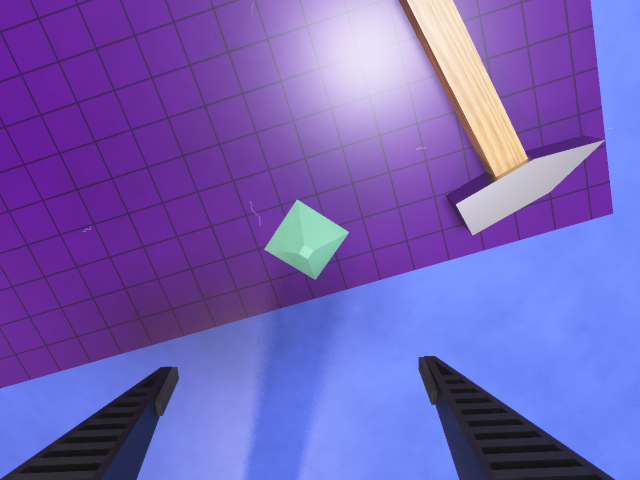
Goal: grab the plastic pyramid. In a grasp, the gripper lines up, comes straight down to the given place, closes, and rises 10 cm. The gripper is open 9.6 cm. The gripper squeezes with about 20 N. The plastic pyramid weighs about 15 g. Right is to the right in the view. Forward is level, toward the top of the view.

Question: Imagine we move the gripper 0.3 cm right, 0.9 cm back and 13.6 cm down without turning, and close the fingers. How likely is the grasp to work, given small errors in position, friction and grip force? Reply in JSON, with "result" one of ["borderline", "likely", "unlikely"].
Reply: {"result": "unlikely"}

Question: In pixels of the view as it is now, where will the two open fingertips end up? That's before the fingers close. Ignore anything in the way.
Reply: [238, 264] and [379, 259]

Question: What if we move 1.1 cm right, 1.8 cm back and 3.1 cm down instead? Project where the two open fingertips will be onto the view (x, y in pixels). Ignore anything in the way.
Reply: [222, 365] and [424, 357]

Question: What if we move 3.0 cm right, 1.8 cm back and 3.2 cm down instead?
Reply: [263, 364] and [464, 356]

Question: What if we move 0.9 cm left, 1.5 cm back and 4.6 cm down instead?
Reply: [188, 343] and [379, 335]

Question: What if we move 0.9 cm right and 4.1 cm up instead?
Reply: [173, 447] and [473, 435]
